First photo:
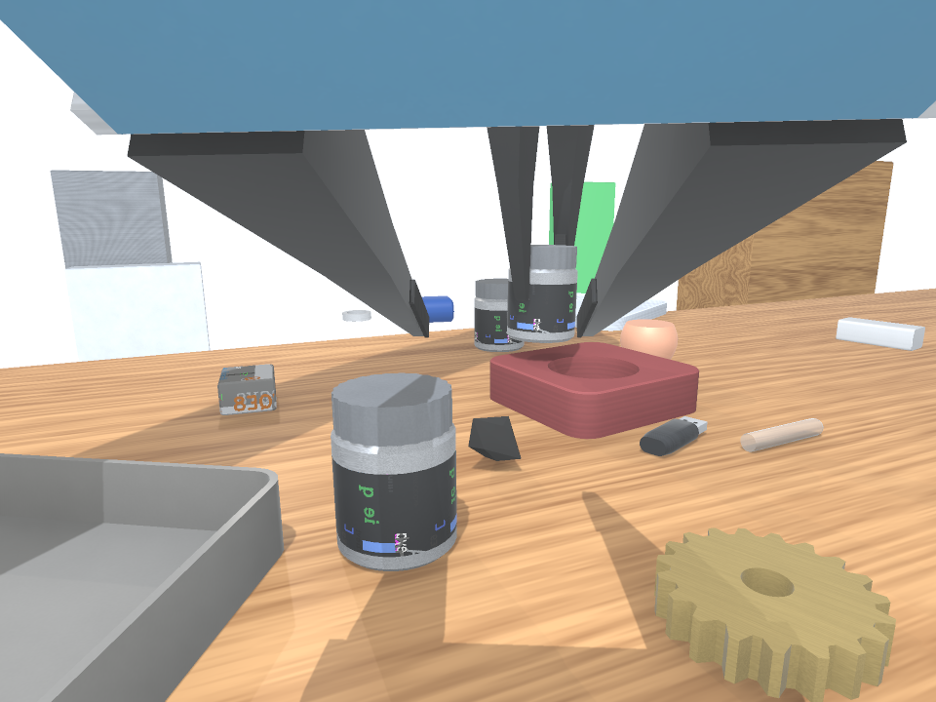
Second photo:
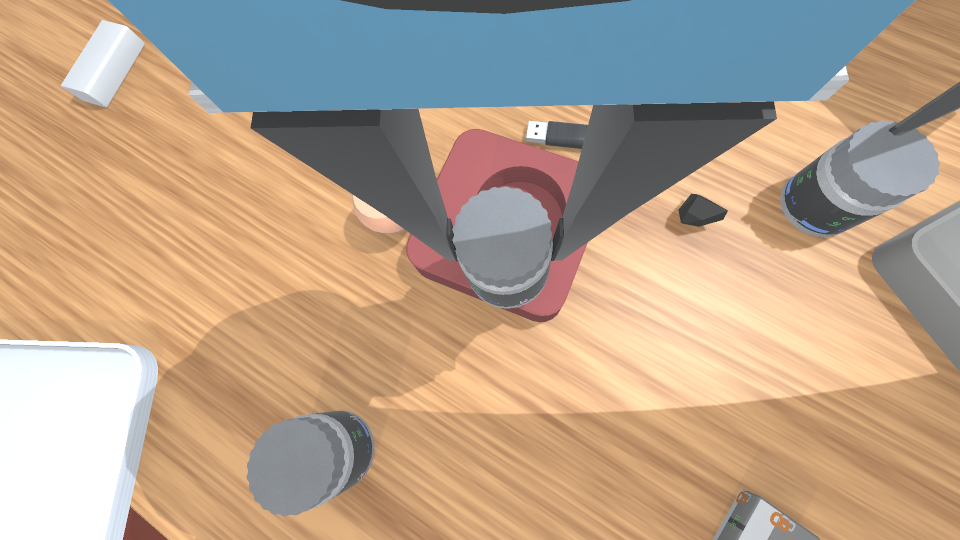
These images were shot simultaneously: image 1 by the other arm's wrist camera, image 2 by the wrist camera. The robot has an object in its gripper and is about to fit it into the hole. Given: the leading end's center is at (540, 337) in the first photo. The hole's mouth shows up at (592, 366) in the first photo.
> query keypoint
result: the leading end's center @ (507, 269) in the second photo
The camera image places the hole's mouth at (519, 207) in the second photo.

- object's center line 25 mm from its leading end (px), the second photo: (505, 254)
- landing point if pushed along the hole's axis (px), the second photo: (508, 275)
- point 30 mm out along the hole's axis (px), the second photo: (520, 183)
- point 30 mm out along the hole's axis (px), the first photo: (595, 313)
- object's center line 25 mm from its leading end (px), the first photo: (541, 295)
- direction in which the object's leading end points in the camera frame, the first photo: [-0.02, 0.98, 0.21]
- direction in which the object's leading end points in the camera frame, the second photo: [0.10, 0.26, 0.96]
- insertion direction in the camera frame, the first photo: [0.01, 0.97, 0.23]

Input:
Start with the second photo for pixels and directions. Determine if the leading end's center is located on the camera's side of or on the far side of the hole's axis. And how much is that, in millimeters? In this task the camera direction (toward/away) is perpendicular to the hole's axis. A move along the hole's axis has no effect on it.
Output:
38 mm to the camera's side

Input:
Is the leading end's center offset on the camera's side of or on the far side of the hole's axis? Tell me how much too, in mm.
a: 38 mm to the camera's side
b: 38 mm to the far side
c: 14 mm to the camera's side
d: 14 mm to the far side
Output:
a
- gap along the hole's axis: 11 mm
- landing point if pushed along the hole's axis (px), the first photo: (539, 355)

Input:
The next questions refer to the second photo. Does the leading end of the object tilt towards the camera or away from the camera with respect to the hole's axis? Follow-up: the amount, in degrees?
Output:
0°
